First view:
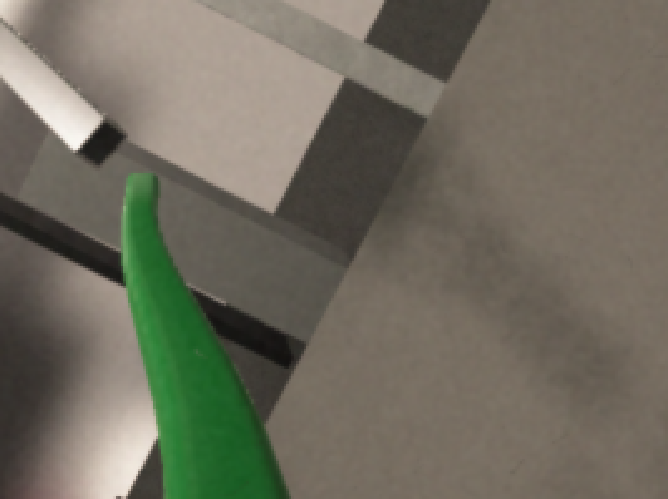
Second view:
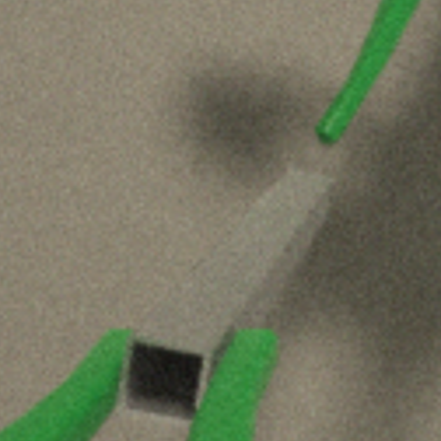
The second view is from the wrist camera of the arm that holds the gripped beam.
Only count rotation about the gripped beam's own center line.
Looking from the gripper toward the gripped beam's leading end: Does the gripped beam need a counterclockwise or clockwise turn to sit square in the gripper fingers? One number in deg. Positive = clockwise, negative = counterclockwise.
-12
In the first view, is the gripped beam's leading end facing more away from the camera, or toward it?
toward
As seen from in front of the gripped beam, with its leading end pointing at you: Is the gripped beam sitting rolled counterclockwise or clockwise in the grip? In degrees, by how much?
12° counterclockwise
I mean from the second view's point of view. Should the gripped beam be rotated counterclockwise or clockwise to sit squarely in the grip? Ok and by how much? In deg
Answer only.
12° counterclockwise
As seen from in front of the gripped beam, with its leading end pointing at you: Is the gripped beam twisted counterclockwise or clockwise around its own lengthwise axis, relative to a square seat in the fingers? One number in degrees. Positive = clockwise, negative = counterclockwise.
-12
